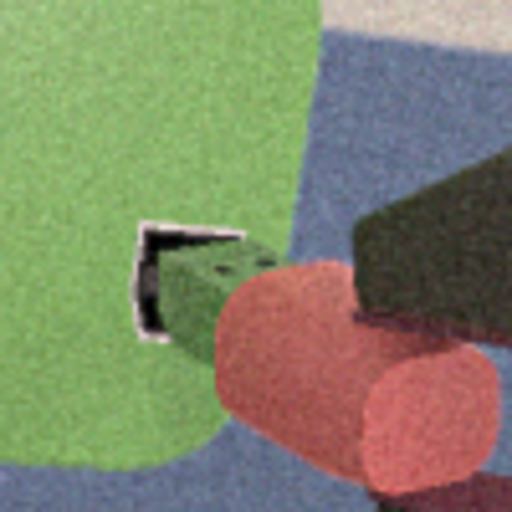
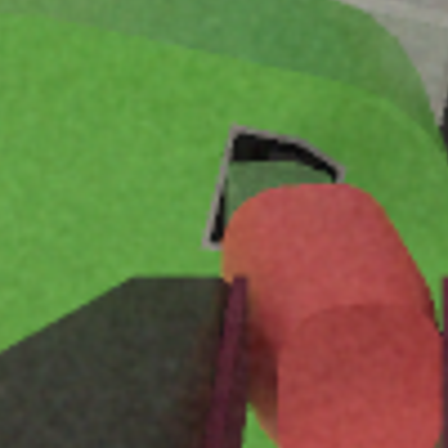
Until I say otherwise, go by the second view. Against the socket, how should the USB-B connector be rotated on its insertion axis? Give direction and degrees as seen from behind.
Clockwise 14°
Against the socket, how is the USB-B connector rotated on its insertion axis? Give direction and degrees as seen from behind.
Anticlockwise 14°
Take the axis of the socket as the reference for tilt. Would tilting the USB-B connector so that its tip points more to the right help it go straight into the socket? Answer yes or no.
yes
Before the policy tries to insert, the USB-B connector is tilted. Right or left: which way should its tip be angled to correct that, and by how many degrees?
Right, 7 degrees
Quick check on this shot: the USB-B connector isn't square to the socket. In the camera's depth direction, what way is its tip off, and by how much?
Toward the camera, 2°
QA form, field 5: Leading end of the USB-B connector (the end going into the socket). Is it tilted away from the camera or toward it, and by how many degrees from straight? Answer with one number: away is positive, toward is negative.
-2°
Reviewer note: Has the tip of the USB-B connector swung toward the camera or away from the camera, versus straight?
The tip has swung 2° toward the camera.
